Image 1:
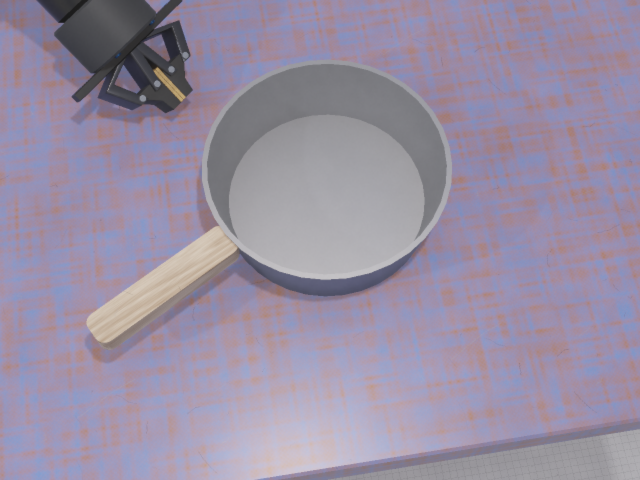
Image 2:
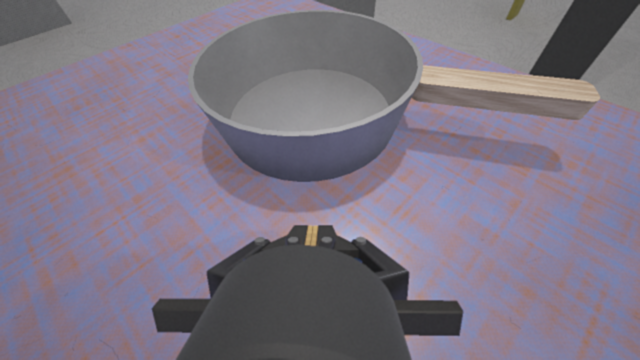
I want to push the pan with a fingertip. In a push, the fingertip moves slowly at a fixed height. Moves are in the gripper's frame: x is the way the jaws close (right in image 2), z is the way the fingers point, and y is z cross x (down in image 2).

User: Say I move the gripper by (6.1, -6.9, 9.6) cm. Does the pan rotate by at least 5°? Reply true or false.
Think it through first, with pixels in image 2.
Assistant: The push goes from (313, 242) to (395, 102).
In image 2, it goes mostly up.
The center of mass is at (315, 99).
The push's line passes right of the center of mass.
Pushing up, right of the center of mass, turns it counterclockwise.
Answer: true
